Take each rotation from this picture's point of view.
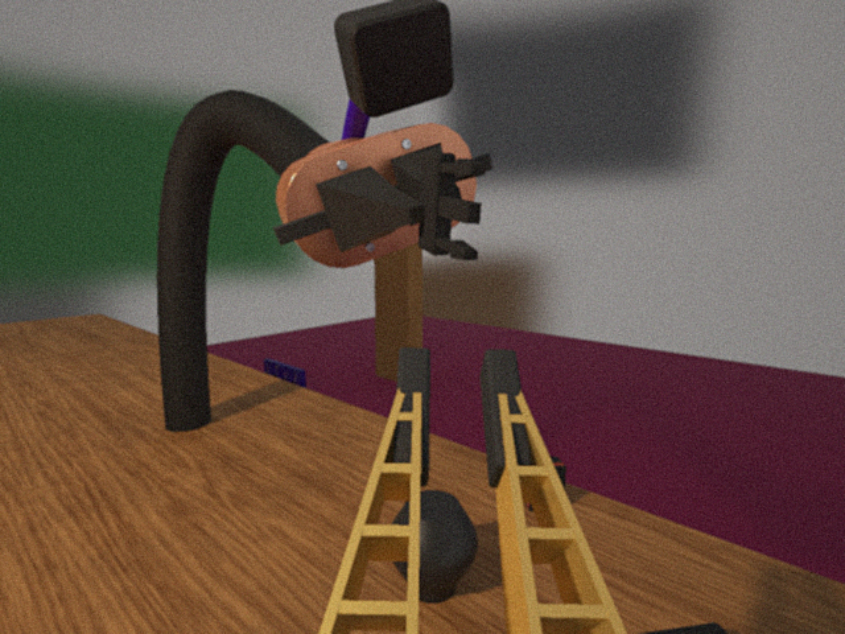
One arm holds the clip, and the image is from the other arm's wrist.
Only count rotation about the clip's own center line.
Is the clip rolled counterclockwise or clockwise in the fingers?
Clockwise

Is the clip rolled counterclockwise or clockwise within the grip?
Clockwise
